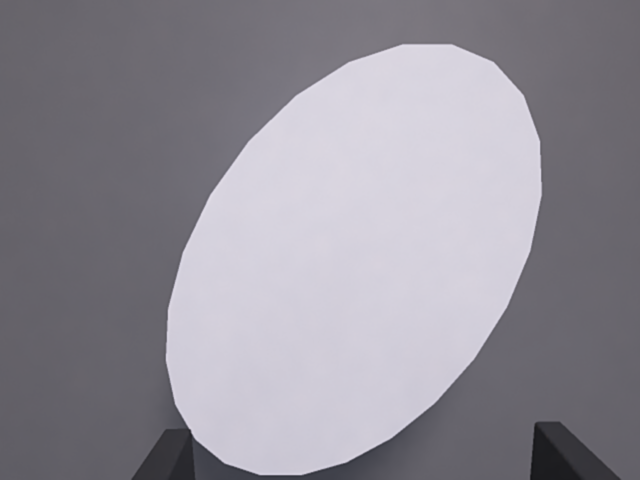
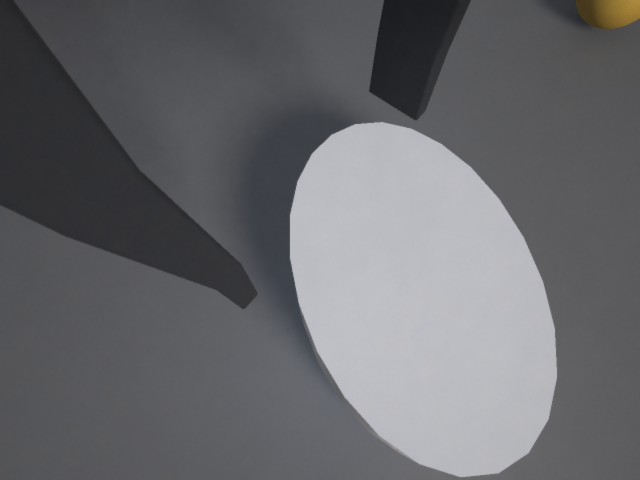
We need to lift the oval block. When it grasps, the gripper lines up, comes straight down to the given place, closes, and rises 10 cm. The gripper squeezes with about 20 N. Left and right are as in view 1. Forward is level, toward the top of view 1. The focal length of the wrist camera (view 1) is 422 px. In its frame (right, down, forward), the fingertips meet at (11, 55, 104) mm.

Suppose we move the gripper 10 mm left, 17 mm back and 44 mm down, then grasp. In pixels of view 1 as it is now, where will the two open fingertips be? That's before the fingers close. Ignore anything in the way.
(203, 421) and (435, 417)

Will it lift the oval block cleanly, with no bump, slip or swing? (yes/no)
no

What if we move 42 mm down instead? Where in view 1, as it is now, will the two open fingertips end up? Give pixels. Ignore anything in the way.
(229, 380) and (469, 375)
